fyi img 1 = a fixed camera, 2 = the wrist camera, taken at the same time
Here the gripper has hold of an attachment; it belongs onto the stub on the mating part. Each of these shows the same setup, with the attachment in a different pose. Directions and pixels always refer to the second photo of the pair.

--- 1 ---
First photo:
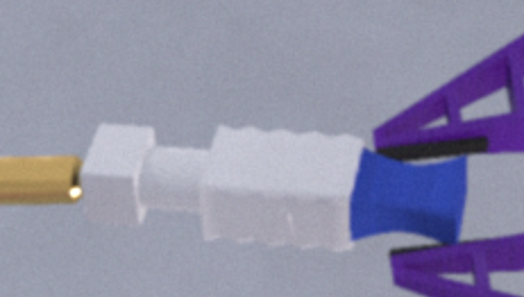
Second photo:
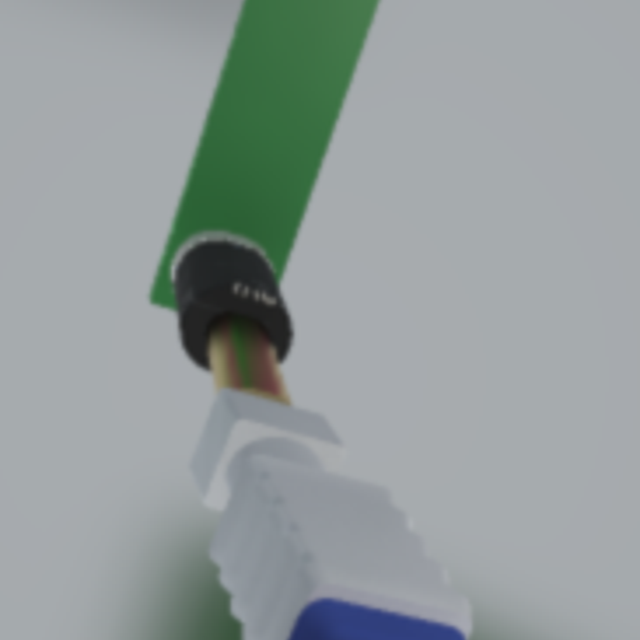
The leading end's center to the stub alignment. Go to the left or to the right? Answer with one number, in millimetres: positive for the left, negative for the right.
-0.8
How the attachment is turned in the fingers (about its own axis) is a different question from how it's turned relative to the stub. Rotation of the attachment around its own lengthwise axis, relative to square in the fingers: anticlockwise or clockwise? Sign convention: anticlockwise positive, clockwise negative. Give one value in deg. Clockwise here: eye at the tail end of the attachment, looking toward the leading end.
-22
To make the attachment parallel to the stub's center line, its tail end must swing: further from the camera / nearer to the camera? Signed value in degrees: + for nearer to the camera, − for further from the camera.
+3
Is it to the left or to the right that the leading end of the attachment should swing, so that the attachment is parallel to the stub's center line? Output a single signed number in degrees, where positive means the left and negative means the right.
-7
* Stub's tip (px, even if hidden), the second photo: [258, 419]
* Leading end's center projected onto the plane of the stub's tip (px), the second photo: [255, 434]

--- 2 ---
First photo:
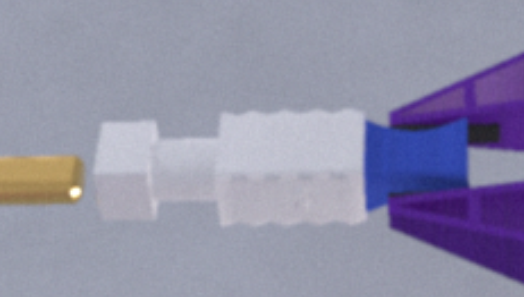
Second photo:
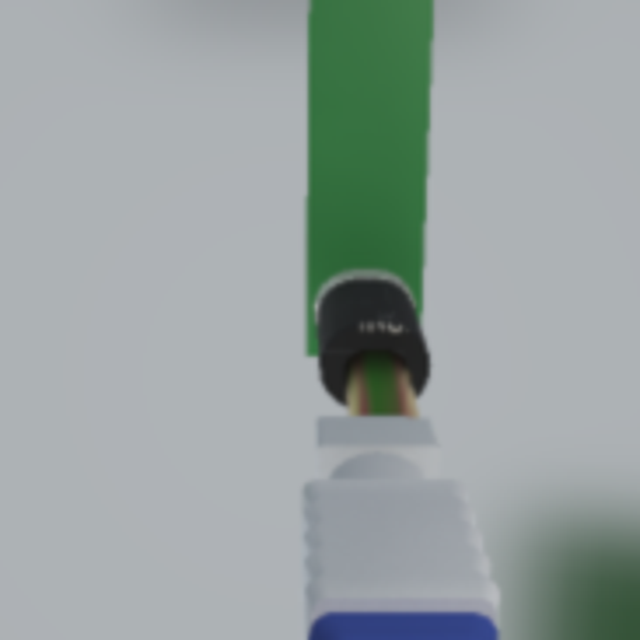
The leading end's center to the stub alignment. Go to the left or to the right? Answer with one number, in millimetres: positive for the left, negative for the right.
-2.6
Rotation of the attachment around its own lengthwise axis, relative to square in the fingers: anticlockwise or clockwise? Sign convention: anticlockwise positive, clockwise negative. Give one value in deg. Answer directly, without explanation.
0
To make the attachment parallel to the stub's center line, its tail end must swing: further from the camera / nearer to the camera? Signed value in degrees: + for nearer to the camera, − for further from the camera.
0
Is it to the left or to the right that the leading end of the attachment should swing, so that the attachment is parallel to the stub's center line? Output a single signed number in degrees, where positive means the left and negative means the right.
0
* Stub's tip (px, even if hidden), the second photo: [390, 453]
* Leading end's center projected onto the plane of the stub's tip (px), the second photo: [371, 450]

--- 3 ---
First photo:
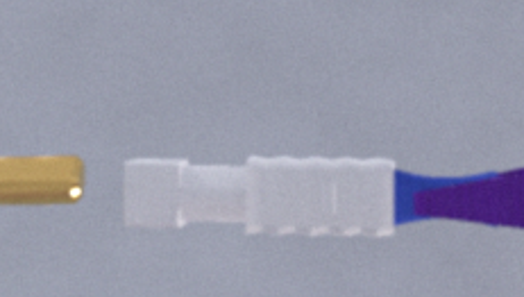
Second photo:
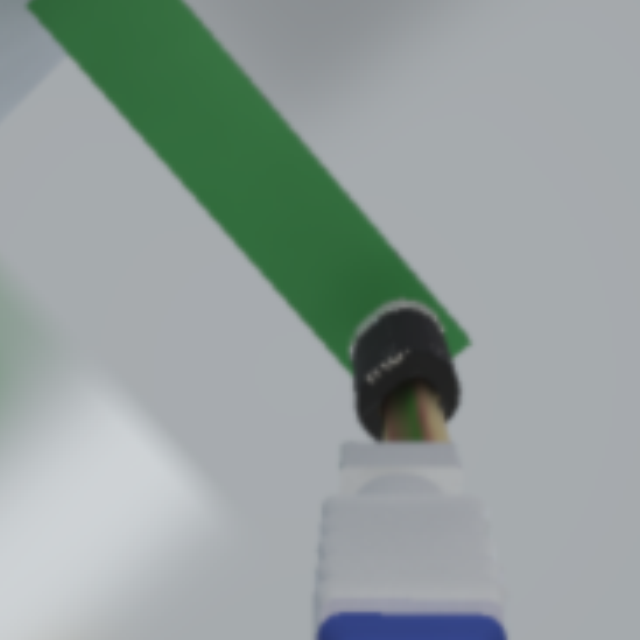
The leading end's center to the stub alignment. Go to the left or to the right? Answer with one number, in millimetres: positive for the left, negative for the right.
-3.6
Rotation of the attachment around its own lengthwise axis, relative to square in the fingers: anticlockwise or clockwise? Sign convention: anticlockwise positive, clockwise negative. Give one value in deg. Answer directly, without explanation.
+1
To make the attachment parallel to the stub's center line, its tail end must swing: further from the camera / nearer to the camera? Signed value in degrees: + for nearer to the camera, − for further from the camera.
-3
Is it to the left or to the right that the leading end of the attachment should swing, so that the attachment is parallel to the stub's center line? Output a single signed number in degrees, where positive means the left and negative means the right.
+1
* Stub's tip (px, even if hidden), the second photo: [424, 481]
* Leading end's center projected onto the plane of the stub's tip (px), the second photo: [395, 462]
